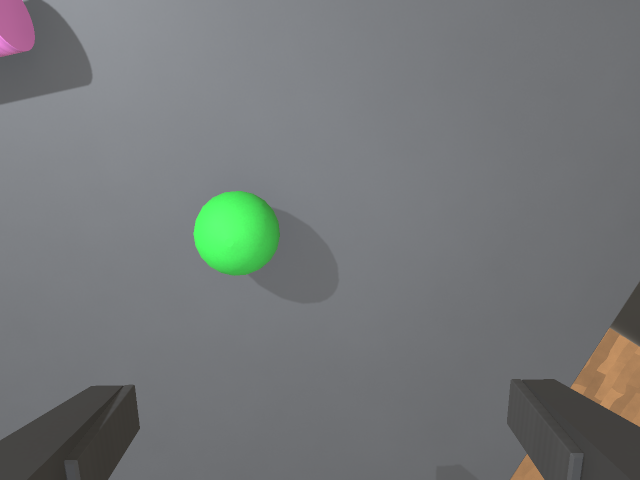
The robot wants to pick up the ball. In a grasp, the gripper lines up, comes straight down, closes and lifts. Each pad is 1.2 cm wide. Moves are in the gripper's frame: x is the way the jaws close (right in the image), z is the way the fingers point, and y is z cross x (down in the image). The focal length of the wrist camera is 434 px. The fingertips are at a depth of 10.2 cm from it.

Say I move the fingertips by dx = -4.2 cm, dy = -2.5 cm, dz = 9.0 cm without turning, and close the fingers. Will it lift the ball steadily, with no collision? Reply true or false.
true
